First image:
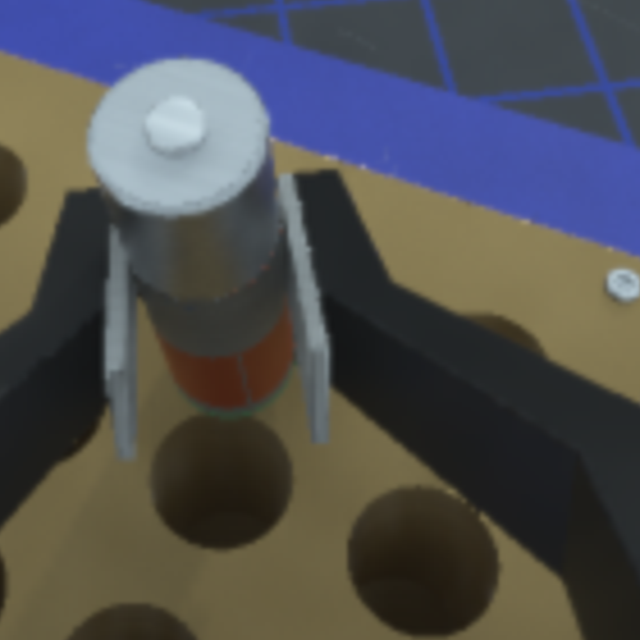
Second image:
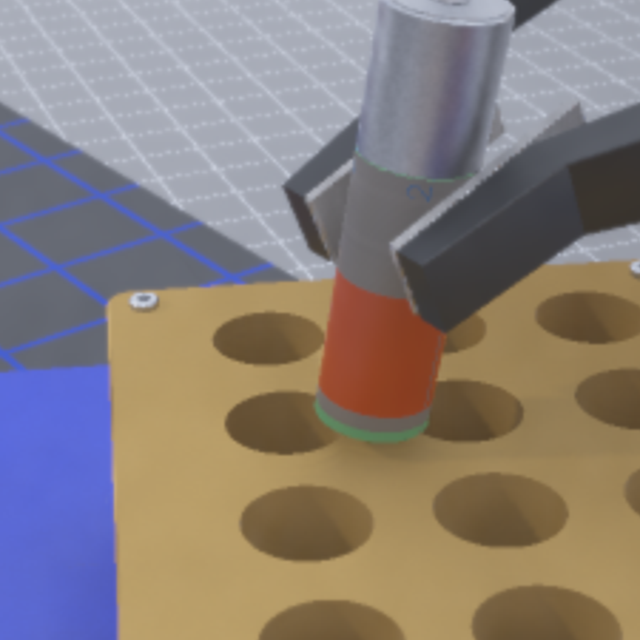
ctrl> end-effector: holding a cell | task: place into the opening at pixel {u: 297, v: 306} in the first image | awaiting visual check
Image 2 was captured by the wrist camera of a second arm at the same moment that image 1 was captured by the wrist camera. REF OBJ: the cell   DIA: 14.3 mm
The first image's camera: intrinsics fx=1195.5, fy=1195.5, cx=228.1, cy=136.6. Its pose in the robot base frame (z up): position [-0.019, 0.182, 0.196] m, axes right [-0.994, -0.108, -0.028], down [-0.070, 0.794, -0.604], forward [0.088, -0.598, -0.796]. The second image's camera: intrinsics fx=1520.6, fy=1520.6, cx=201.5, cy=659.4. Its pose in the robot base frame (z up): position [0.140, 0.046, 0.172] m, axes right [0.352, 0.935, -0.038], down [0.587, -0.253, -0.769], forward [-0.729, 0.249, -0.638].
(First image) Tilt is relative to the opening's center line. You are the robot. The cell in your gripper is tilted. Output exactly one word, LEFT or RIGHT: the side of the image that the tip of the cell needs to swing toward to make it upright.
LEFT
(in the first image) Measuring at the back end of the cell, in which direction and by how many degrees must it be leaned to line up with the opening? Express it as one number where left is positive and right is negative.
-3°
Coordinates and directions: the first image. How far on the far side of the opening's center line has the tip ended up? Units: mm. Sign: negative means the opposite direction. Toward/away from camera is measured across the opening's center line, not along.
-8.0
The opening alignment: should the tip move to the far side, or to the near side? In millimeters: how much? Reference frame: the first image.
8.0 mm to the far side
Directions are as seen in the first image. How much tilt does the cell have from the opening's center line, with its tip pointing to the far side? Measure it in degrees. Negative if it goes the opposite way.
7
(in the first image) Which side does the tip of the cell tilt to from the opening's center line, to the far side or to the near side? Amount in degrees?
7 degrees to the far side
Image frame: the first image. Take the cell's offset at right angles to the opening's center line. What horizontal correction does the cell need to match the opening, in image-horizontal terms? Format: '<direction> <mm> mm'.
right 7.6 mm
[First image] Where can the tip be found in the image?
(232, 357)
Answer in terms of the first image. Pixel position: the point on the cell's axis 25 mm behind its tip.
(209, 265)
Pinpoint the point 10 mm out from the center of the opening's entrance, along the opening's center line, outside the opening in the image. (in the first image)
(298, 262)
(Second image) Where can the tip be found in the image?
(370, 414)
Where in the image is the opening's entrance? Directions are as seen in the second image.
(285, 421)
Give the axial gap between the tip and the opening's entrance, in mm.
2.6
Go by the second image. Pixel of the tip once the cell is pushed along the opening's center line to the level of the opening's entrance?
(370, 432)
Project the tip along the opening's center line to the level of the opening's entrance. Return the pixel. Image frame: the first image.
(232, 367)
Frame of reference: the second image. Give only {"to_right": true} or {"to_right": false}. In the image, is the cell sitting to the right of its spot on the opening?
{"to_right": true}
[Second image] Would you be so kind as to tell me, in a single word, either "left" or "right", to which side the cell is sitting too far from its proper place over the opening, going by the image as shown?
right
